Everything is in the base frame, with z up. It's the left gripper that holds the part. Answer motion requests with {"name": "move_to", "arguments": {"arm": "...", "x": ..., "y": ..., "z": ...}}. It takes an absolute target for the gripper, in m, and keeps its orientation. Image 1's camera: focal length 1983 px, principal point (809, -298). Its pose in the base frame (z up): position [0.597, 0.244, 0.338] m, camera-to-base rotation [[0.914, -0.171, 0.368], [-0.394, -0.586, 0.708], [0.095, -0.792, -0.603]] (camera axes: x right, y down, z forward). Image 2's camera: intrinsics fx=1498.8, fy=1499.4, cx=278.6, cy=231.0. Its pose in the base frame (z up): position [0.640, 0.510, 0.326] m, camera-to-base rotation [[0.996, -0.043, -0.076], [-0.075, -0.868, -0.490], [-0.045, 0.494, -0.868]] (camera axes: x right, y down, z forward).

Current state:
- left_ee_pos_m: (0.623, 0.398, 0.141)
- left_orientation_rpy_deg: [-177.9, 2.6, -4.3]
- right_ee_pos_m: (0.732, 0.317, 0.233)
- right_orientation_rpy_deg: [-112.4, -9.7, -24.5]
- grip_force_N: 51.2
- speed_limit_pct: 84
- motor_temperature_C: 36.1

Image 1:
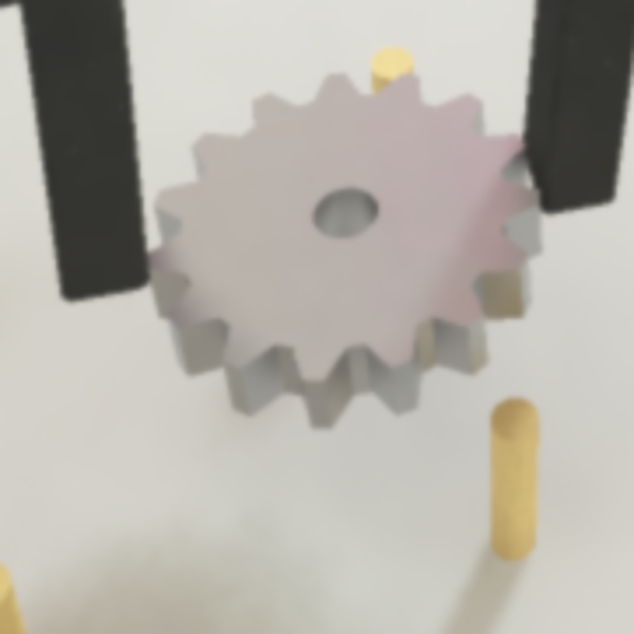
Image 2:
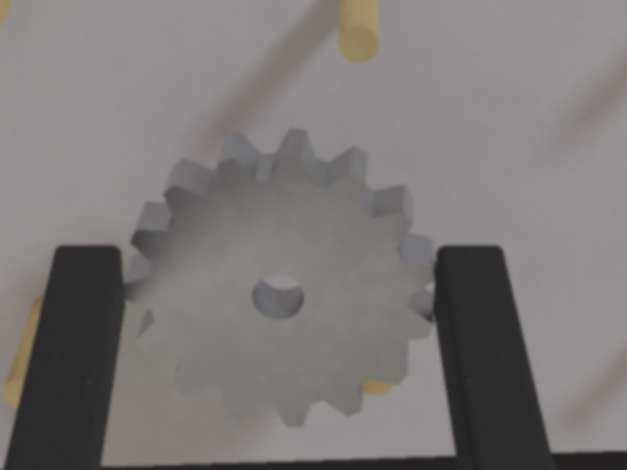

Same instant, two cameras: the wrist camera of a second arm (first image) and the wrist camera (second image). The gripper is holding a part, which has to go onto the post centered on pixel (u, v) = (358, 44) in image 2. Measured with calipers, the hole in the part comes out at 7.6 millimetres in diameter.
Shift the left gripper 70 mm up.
{"name": "move_to", "arguments": {"arm": "left", "x": 0.623, "y": 0.398, "z": 0.211}}

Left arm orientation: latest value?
[-177.9, 2.6, -4.3]
